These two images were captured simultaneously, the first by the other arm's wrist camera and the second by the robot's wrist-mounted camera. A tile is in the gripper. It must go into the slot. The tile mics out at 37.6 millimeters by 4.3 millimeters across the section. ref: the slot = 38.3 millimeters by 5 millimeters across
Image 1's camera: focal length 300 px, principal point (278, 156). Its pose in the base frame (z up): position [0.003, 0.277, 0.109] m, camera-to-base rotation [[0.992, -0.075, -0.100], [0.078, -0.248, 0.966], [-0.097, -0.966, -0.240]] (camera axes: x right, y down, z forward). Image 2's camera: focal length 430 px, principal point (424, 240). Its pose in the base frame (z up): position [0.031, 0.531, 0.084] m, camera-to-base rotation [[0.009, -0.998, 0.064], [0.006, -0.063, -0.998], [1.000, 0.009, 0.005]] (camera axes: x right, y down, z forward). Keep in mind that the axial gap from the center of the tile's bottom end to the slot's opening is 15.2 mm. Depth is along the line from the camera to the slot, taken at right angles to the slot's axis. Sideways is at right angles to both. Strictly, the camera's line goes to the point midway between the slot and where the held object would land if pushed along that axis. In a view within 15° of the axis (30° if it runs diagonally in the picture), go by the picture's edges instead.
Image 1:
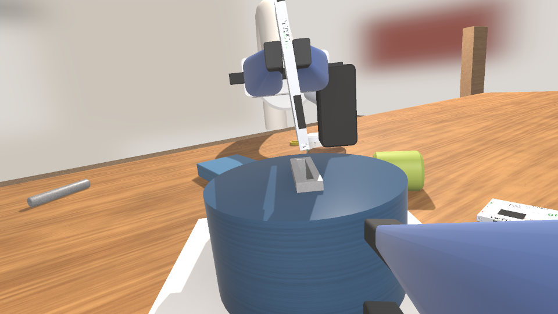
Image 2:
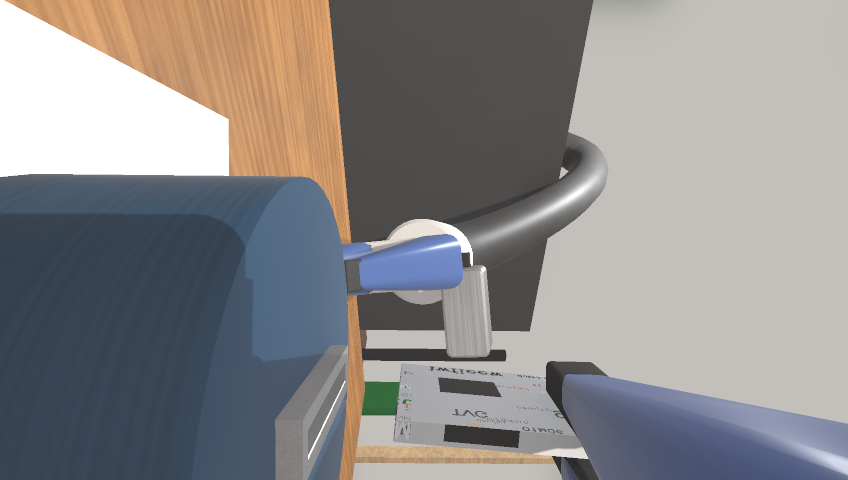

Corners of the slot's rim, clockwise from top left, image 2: (345, 362), (345, 380), (308, 457), (308, 430)
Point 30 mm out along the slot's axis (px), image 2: (462, 401)
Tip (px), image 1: (302, 141)
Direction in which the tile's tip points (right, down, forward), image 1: [0.18, 0.95, 0.25]
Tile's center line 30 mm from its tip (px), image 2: (523, 406)
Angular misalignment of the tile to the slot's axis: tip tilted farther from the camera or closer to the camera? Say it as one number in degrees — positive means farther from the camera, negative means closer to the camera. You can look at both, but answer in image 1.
1.0
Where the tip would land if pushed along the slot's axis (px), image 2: (334, 394)
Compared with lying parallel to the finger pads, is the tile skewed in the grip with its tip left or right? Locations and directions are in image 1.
Right
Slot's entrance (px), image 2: (330, 400)
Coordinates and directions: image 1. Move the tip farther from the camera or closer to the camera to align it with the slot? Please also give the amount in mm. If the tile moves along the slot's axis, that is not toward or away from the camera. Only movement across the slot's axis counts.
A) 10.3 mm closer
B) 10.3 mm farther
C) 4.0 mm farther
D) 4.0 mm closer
C
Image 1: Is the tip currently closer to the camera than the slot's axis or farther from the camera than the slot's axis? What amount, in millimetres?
Closer, 4.0 mm
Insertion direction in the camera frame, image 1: [0.10, 0.97, 0.24]
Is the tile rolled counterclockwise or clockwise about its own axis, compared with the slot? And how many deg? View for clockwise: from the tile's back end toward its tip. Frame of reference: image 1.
Clockwise, 2.1°
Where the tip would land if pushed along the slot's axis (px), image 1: (304, 170)
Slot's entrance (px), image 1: (304, 168)
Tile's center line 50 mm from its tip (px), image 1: (284, 38)
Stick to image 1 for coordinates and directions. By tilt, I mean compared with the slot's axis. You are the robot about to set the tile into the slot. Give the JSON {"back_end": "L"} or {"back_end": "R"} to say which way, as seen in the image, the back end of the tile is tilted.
{"back_end": "L"}
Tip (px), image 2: (398, 395)
